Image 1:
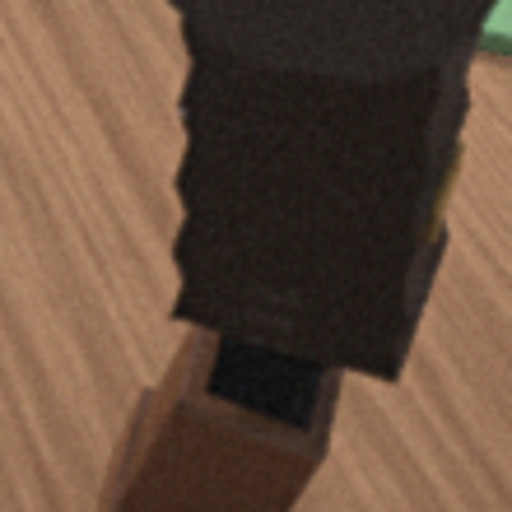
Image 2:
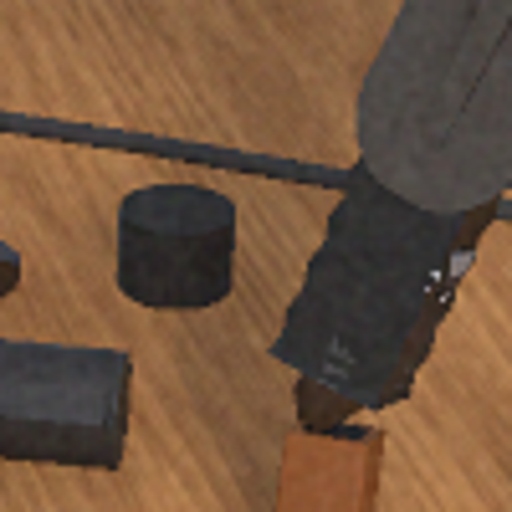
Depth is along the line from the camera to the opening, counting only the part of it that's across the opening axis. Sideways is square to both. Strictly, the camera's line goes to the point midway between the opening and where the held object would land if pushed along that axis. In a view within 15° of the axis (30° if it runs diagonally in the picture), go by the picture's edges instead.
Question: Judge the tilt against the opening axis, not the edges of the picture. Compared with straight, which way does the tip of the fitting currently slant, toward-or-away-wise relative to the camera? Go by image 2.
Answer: Away from the camera
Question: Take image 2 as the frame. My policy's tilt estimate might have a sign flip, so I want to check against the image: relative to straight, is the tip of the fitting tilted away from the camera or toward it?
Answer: The tip is tilted away from the camera.
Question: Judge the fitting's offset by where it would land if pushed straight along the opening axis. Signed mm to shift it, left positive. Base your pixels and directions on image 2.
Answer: -3 mm
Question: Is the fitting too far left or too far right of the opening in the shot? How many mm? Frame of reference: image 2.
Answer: Left, 3 mm
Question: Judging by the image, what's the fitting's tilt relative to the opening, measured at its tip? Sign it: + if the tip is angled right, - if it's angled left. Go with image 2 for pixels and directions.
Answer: -17°
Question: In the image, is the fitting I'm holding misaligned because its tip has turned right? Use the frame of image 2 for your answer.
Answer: No
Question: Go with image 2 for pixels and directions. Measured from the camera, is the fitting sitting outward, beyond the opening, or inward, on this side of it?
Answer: Inward
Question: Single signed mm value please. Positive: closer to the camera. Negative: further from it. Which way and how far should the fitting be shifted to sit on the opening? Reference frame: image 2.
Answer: -2
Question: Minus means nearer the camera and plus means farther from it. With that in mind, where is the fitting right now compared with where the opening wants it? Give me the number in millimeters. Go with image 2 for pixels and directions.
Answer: -2 mm
